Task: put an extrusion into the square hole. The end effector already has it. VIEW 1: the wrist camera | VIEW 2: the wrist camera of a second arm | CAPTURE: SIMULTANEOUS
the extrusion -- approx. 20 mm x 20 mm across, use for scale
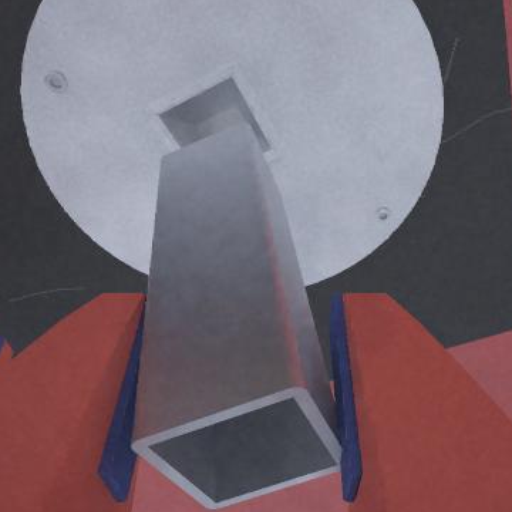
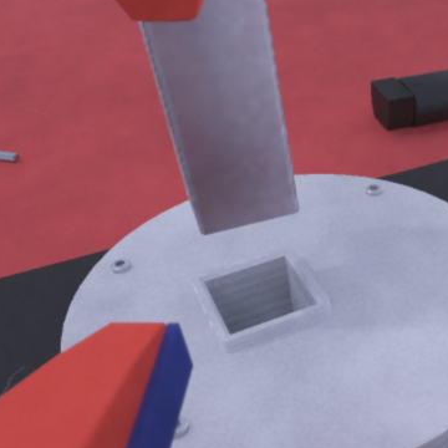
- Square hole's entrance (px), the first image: [216, 134]
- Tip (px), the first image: [223, 179]
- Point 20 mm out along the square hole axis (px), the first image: [211, 178]
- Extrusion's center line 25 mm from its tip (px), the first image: [230, 250]
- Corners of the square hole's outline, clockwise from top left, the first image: [157, 117], [231, 78], [272, 151], [203, 182]
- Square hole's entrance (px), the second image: [258, 289]
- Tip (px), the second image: [241, 203]
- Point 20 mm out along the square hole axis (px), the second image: [243, 215]
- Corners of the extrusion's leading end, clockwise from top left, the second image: [187, 195], [276, 175], [301, 211], [201, 236]
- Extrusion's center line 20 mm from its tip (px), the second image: [220, 107]
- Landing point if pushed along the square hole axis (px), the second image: [258, 281]
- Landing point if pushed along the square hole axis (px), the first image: [227, 132]

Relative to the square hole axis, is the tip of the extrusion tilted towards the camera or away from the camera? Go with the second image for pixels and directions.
Towards

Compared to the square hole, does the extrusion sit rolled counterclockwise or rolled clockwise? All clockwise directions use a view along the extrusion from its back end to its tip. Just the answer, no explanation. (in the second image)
Clockwise

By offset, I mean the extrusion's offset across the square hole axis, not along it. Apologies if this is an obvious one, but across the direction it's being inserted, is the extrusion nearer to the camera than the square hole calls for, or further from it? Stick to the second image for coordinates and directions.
further

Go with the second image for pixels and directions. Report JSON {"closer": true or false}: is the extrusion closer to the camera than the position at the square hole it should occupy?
{"closer": false}

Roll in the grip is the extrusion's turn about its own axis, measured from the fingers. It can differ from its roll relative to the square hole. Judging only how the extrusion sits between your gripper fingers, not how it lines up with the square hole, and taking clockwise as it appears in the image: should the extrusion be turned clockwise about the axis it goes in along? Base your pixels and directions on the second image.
Yes

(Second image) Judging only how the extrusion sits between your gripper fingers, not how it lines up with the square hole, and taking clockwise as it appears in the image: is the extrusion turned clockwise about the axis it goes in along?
No
